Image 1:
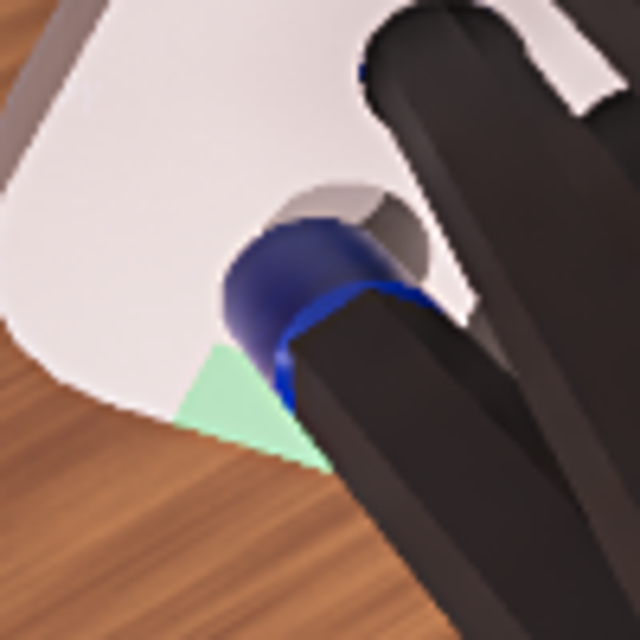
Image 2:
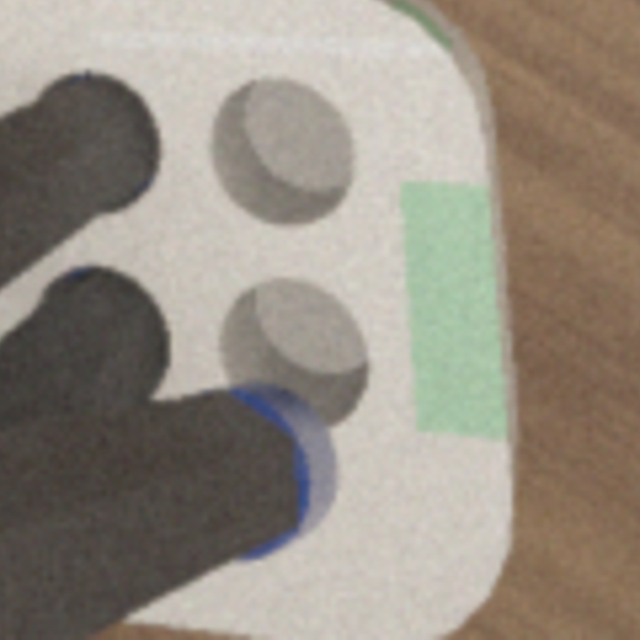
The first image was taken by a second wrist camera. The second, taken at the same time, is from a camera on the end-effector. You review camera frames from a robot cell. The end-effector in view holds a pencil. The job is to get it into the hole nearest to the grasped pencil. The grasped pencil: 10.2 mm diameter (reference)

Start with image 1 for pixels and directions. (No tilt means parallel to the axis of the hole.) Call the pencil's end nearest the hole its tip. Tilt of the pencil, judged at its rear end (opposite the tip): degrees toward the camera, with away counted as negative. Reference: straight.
-4°
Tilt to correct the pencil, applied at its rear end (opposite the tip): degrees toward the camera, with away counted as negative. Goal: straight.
4°
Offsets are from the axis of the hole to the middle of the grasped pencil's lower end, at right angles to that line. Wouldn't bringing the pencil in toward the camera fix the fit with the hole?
No
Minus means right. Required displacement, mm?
-2.8 mm
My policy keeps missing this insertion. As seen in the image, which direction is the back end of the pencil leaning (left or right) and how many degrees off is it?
Right, 9 degrees
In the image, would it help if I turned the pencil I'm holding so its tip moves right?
Yes
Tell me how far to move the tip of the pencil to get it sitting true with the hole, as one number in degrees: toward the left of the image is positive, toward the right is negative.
-9°
